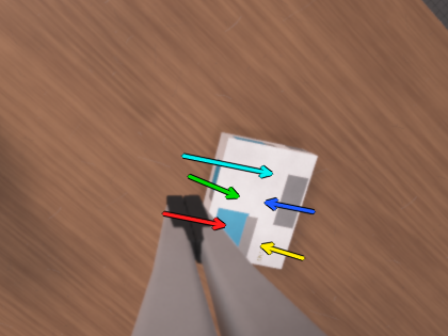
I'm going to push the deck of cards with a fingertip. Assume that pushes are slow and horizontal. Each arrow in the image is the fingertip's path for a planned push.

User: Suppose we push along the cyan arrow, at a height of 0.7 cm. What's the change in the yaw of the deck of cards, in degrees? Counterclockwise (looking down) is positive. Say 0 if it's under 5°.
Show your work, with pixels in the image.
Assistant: The push goes from (183, 155) to (270, 173).
In the image, it goes mostly right.
The center of mass is at (251, 200).
The push's line passes above the center of mass.
Pushing right, above the center of mass, turns it clockwise.
Answer: -42
